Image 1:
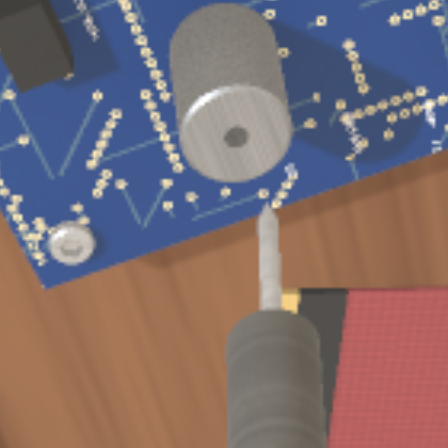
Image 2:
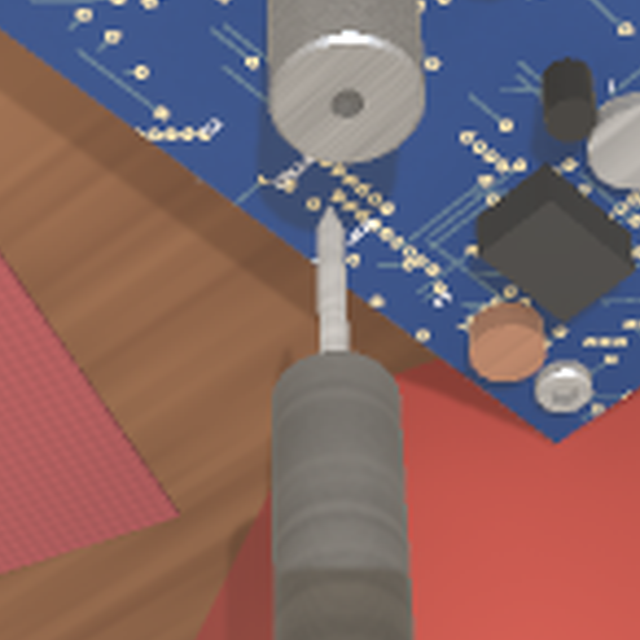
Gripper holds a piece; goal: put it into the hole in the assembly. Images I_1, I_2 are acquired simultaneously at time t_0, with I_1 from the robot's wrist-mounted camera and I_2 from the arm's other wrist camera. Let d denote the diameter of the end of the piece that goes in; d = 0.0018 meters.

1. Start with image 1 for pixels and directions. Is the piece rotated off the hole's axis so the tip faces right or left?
right
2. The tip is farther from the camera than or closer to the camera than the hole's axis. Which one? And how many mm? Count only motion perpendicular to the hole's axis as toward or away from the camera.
farther, 2.9 mm
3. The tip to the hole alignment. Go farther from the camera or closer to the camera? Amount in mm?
closer, 2.9 mm
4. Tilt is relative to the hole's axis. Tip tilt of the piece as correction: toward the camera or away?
As correction, the tip should be tilted 3° toward the camera.
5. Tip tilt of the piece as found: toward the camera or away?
As found, the tip is tilted 3° away from the camera.
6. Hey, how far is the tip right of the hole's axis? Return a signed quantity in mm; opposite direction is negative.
+1.8
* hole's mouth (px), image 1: (236, 137)
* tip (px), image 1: (267, 203)
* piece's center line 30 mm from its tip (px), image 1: (275, 420)
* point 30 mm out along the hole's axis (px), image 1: (271, 351)
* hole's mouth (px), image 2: (347, 104)
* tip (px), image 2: (329, 207)
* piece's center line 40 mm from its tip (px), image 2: (343, 620)
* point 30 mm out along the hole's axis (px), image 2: (360, 419)
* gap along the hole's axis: 6.9 mm
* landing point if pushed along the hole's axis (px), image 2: (327, 141)
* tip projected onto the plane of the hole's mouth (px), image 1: (259, 159)
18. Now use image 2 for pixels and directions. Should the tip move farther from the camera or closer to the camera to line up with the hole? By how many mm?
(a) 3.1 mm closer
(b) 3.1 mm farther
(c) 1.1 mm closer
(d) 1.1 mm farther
a
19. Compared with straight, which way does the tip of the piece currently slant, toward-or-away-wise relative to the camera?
Away from the camera
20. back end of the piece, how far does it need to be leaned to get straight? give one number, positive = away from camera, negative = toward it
+5°
